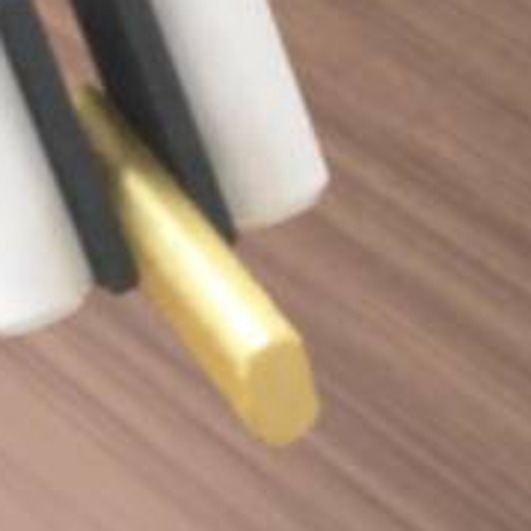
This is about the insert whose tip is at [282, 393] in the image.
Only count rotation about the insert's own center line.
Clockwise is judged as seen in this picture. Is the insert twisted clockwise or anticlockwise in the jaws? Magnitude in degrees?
Anticlockwise, 3.8 degrees
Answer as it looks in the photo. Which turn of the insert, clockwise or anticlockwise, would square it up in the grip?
Clockwise
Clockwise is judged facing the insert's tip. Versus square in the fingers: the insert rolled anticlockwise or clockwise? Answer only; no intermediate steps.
Anticlockwise
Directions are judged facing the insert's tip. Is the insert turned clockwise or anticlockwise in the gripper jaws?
Anticlockwise
